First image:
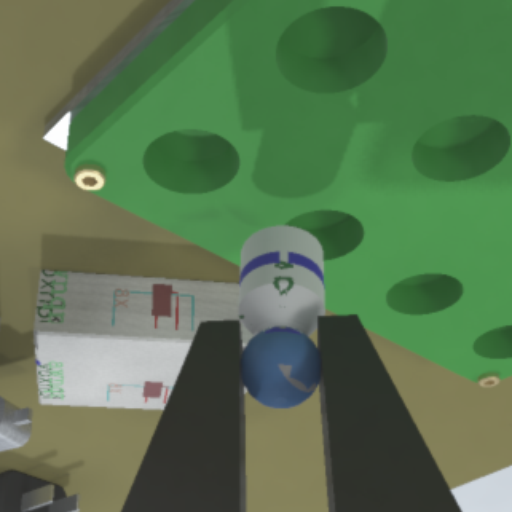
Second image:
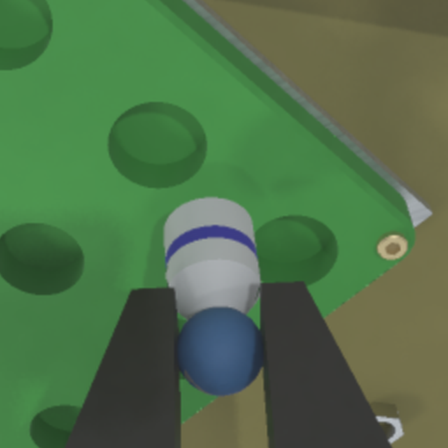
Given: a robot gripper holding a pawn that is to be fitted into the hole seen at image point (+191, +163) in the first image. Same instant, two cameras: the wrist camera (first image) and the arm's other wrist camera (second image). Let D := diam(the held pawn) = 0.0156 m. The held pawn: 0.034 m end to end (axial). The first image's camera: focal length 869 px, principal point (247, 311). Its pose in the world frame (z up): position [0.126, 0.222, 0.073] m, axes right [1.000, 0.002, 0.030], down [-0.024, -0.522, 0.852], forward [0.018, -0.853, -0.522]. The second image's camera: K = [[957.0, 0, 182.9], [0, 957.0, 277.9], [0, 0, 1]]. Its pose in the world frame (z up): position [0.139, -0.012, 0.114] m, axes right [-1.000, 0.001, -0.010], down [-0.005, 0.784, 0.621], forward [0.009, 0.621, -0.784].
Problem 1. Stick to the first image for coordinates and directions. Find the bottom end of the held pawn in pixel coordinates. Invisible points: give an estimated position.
(281, 253)

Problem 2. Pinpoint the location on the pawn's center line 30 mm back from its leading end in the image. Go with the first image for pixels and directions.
(280, 380)

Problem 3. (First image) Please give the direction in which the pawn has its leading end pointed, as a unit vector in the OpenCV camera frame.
[0.03, -0.75, 0.66]

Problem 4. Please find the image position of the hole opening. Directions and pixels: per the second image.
(292, 253)

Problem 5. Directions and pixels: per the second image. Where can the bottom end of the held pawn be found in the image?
(208, 228)

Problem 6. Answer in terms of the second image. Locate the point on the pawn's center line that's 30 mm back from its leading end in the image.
(221, 365)

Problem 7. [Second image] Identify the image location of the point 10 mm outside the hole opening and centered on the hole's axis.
(296, 285)

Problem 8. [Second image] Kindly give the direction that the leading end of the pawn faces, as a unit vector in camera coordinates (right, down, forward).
[-0.05, -0.74, 0.67]

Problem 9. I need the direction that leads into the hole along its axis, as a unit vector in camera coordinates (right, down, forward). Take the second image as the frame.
[0.01, -0.62, 0.78]

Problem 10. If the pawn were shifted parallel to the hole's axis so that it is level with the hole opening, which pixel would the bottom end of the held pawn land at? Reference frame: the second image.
(207, 193)

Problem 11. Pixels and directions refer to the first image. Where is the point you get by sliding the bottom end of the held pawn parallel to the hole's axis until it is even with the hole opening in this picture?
(279, 207)

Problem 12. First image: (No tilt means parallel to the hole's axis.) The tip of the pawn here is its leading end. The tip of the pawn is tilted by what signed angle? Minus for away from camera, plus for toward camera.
-9.7°

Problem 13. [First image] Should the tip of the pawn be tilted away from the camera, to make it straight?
No

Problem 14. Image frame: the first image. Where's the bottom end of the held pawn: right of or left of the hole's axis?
right

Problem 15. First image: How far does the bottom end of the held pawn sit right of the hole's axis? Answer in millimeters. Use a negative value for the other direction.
16.4

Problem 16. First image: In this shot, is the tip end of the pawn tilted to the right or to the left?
It's tilted to the right.

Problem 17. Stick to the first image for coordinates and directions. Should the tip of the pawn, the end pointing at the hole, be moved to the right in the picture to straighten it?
No

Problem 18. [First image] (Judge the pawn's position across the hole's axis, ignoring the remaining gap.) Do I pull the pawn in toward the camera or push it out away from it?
Pull it in toward the camera, 13.9 mm.

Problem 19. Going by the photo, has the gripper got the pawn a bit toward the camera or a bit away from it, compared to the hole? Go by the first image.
A bit away from the camera, 13.9 mm.

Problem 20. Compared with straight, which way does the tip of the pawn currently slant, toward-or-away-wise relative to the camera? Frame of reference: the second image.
Toward the camera

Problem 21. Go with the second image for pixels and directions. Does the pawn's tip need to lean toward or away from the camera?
It needs to lean away from the camera.
